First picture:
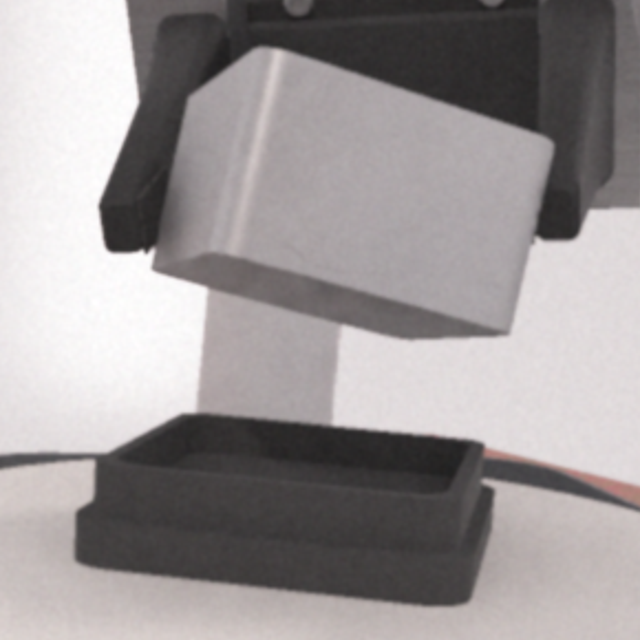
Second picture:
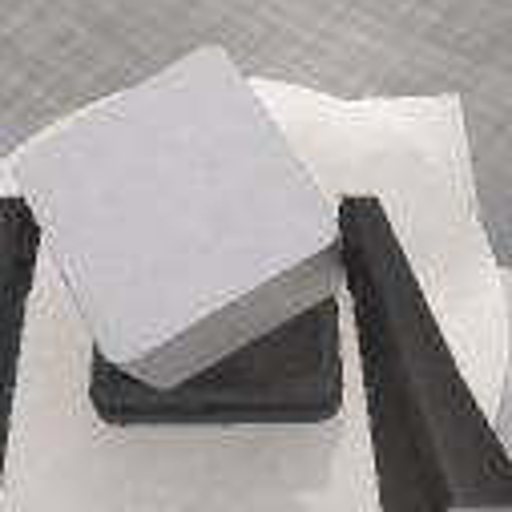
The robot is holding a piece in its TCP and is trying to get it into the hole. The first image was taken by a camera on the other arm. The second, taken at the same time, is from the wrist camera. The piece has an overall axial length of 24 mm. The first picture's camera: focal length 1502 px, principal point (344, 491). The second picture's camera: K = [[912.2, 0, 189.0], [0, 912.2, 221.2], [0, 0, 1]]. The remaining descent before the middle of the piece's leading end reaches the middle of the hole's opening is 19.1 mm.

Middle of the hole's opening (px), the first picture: (305, 450)
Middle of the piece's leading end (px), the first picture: (320, 301)
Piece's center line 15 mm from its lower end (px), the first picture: (346, 188)
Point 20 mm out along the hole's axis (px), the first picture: (316, 296)
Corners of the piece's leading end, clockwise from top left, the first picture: (143, 271), (213, 251), (520, 336), (403, 341)
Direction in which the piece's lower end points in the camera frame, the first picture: [-0.23, 0.97, 0.00]
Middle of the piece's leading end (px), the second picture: (201, 243)
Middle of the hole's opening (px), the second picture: (212, 283)
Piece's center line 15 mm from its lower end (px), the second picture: (181, 216)
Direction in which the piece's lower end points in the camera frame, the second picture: [0.23, 0.32, 0.92]
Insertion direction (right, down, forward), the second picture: [0.11, 0.52, 0.84]
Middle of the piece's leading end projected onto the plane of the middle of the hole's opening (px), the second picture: (211, 293)
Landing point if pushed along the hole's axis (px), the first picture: (310, 447)
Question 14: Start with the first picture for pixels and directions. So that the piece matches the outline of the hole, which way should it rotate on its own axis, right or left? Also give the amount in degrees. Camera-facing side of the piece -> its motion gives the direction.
27° left
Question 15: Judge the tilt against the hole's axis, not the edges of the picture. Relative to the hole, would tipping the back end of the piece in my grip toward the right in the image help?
No
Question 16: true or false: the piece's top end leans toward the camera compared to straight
false
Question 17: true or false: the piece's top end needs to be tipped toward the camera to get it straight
true
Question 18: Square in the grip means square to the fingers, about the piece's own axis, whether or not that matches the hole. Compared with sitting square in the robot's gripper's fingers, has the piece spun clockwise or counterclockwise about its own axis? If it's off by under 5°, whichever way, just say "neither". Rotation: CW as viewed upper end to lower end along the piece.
Counterclockwise
